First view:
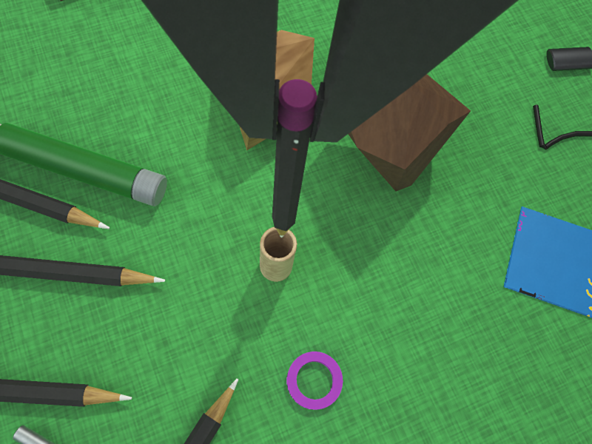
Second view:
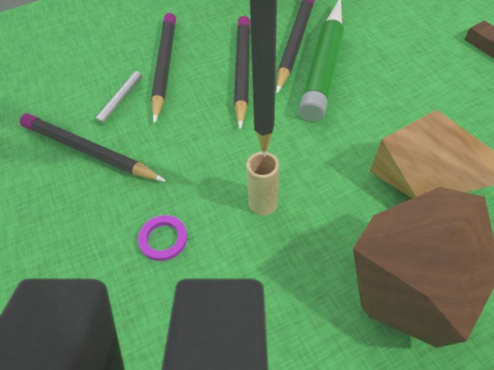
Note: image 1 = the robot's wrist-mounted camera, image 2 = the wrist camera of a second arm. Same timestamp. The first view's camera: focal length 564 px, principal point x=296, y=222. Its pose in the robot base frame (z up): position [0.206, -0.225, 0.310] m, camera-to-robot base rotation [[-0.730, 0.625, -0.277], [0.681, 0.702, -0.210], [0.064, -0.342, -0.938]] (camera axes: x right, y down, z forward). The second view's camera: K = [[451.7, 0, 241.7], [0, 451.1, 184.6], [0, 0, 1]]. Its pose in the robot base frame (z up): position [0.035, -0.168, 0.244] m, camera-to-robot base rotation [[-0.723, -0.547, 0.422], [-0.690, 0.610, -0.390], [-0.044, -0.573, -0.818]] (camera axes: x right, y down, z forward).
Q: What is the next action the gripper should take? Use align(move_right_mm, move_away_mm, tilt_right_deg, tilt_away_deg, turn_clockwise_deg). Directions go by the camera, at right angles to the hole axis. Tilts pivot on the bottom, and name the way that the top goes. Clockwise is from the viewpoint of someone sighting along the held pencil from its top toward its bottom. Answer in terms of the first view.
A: align(-1.0, -1.1, 0, 0, 0)

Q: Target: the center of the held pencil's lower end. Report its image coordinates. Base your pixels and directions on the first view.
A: x=281, y=236

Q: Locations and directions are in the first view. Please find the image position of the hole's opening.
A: x=278, y=243

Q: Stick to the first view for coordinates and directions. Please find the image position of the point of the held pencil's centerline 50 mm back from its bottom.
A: x=286, y=197

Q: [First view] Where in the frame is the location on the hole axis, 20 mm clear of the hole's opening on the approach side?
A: x=280, y=230

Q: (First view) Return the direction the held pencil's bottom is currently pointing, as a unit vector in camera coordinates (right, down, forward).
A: [-0.06, 0.34, 0.94]

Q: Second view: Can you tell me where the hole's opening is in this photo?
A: x=262, y=164

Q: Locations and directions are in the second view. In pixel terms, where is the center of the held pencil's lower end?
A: x=264, y=156

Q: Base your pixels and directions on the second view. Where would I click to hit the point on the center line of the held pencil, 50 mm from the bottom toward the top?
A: x=264, y=87

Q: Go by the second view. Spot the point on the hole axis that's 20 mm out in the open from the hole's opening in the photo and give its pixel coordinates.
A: x=262, y=141

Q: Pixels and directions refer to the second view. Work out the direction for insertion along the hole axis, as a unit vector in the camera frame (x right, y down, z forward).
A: [0.04, 0.57, 0.82]

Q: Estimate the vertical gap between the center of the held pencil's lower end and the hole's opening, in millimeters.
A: 8.6 mm

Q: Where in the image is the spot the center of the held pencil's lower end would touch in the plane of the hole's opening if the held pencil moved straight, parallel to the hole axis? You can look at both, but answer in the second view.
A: x=264, y=165

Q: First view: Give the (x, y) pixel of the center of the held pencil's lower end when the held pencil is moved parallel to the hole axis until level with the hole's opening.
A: x=280, y=241

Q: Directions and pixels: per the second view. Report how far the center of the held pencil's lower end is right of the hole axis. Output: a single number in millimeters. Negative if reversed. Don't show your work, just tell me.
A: 1.1

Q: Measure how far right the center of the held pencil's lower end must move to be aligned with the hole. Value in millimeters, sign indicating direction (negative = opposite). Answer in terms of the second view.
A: -1.1
